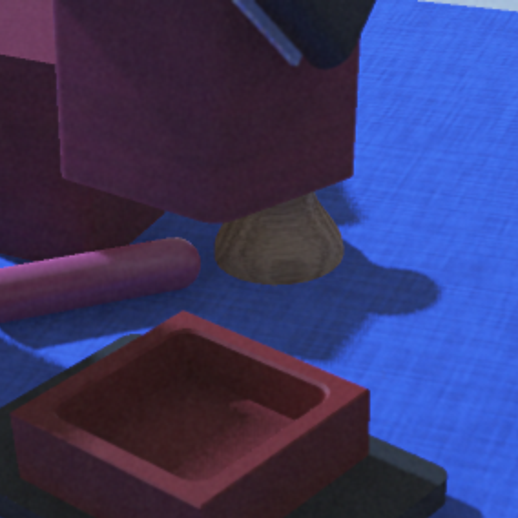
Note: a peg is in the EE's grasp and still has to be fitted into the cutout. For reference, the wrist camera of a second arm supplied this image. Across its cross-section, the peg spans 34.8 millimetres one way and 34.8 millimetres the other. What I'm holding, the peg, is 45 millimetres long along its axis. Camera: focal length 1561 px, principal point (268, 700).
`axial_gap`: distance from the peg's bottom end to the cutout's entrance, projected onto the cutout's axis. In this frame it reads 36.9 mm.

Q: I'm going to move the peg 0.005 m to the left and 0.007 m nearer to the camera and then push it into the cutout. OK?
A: Not yet. Tilt the peg's back end 3° to the left and 8° nearer to the camera, pivoting on its leading end. Then make that move, and push it straight in.
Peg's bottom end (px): (208, 174)
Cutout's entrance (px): (191, 399)
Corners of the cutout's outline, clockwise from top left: (46, 409), (184, 326), (334, 390), (198, 484)
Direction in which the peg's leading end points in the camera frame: [-0.02, 0.81, 0.58]
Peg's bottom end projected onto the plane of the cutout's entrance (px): (218, 376)
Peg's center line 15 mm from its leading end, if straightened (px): (203, 80)
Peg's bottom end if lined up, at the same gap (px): (178, 196)
